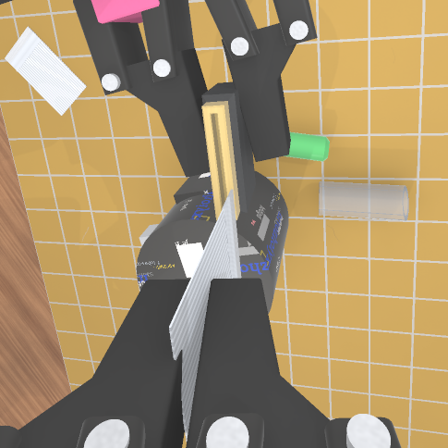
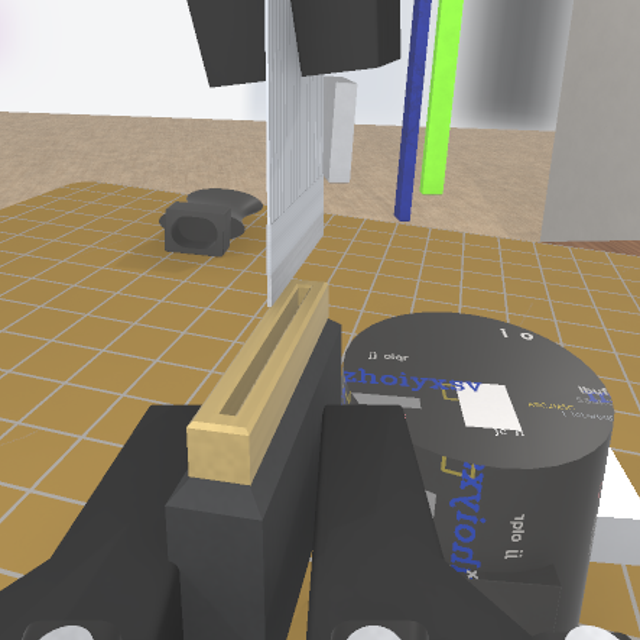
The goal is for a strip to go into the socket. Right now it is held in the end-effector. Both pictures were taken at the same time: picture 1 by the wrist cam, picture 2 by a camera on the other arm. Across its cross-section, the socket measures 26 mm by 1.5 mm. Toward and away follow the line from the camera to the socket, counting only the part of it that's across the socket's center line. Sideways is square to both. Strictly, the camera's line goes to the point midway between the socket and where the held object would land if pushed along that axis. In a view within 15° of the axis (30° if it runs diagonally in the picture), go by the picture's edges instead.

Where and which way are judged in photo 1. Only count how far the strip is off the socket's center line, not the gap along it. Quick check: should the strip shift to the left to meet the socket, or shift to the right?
It should shift to the left.

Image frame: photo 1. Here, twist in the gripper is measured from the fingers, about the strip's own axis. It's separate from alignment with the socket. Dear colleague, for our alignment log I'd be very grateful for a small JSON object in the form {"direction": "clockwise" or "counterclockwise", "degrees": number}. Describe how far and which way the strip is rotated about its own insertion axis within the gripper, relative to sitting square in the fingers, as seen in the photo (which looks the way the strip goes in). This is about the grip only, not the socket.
{"direction": "counterclockwise", "degrees": 4}

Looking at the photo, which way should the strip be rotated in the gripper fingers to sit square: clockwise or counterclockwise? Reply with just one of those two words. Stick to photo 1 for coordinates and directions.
clockwise

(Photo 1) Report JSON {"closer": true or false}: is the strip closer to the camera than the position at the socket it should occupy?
{"closer": false}
